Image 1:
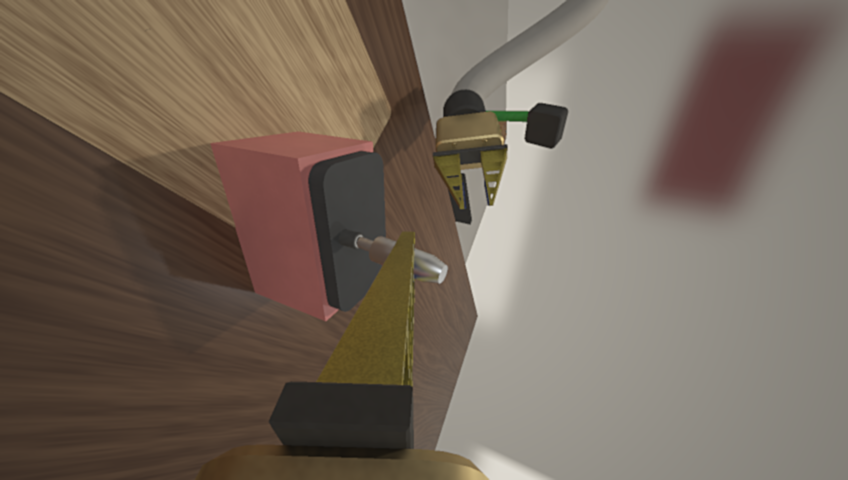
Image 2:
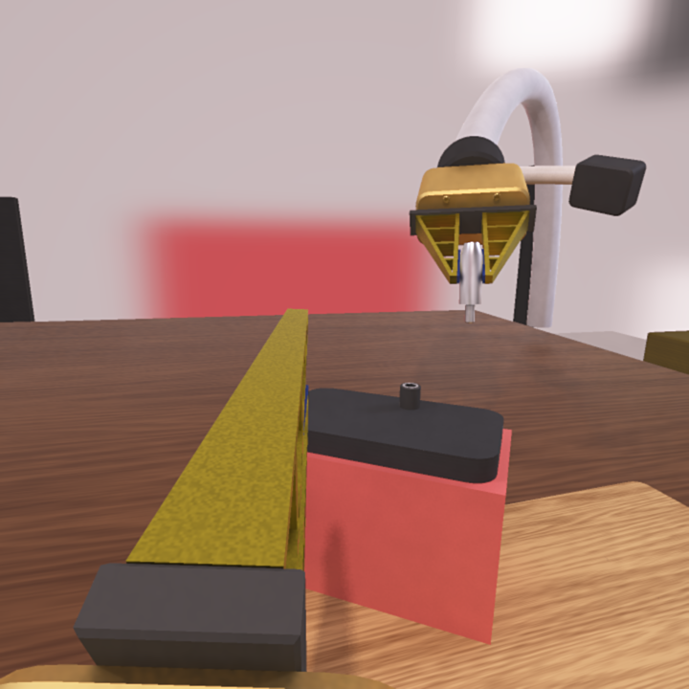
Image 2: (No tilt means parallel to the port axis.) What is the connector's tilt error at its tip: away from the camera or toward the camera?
The tip is off by 5° toward the camera.
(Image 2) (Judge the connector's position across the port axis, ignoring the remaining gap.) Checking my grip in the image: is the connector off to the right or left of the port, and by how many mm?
Right, 30.3 mm
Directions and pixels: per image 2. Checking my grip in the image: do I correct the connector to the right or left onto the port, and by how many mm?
Left, 30.3 mm
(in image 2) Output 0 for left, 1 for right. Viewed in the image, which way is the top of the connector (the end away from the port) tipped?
0
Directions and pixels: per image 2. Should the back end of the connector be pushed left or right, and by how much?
Right, 2°
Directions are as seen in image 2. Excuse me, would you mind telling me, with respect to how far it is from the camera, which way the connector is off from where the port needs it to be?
Too far from the camera
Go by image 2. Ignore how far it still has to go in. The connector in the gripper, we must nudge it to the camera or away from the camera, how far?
To the camera, 33.1 mm.
